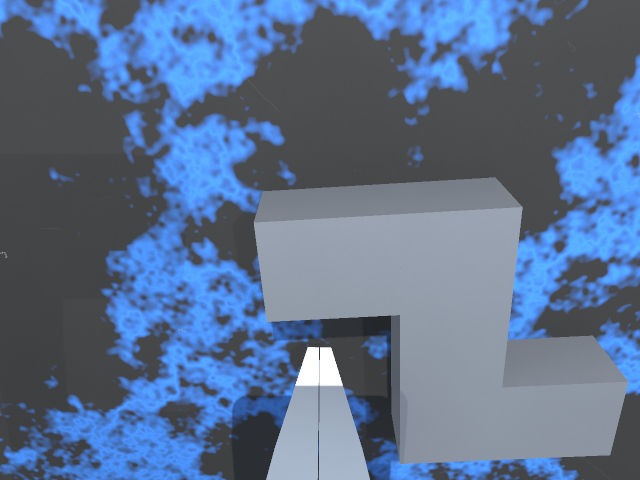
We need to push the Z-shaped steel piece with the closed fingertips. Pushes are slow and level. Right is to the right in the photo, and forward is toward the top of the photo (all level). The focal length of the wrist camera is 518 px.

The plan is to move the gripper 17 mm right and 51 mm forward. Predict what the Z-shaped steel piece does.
It slides, and turns clockwise by about 30° (seen from above).
